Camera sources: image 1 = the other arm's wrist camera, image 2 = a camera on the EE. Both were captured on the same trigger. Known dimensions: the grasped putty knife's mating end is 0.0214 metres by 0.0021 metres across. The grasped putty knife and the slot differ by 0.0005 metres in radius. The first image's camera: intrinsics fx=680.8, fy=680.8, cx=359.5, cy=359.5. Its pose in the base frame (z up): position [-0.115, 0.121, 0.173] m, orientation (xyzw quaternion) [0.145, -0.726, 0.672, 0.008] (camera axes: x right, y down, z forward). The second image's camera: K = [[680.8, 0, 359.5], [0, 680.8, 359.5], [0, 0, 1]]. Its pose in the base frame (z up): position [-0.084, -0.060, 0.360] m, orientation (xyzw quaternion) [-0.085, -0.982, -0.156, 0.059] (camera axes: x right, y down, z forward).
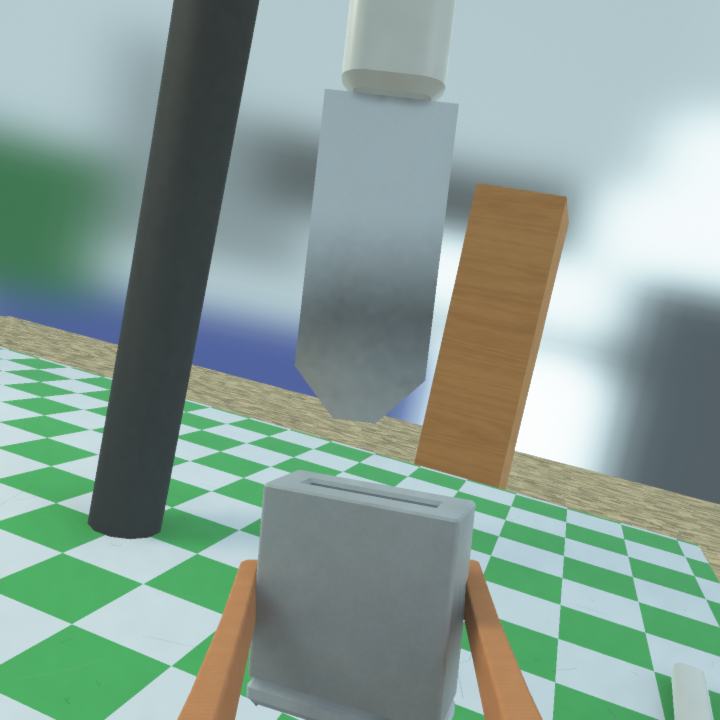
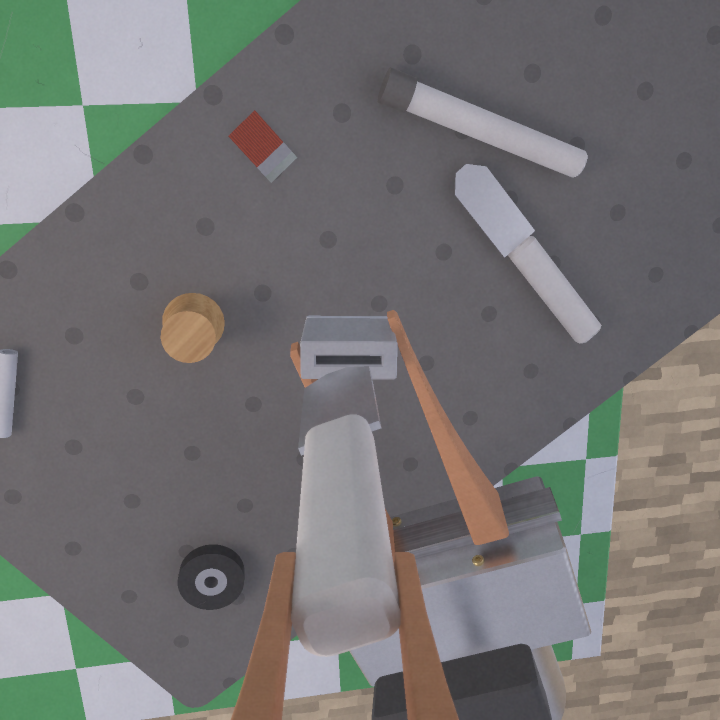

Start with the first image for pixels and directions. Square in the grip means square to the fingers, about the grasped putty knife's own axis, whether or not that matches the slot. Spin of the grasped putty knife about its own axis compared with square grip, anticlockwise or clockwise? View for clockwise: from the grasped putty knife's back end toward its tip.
anticlockwise

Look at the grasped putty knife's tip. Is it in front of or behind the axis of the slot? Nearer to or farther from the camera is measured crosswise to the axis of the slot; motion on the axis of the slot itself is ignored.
behind

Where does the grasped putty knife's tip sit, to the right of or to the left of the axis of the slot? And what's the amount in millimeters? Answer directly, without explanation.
3.7 mm left

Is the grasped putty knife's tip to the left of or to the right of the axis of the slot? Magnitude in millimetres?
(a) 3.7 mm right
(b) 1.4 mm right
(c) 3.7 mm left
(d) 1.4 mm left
c

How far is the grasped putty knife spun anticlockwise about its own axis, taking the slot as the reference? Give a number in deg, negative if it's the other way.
19.8

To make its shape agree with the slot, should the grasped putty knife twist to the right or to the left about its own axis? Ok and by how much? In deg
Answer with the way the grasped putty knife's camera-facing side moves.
19.8° left

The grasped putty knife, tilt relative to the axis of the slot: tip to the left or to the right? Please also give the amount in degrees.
1.4° left

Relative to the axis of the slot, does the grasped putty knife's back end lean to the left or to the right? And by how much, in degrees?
1.4° right
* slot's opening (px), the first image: (370, 492)
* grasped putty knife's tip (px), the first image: (354, 420)
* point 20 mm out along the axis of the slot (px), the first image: (381, 371)
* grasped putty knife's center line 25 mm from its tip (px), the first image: (371, 269)
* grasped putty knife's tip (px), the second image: (337, 372)
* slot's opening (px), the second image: (348, 360)
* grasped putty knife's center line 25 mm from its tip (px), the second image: (338, 399)
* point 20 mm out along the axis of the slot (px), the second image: (349, 380)
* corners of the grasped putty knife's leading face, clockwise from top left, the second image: (326, 374), (347, 367), (348, 370), (327, 377)
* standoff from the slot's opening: 11.4 mm
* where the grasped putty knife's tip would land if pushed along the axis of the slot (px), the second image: (337, 361)
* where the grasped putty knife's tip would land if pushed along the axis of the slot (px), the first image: (348, 488)

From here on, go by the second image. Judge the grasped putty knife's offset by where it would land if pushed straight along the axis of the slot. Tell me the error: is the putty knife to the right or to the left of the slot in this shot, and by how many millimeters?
To the left, 3.8 millimeters
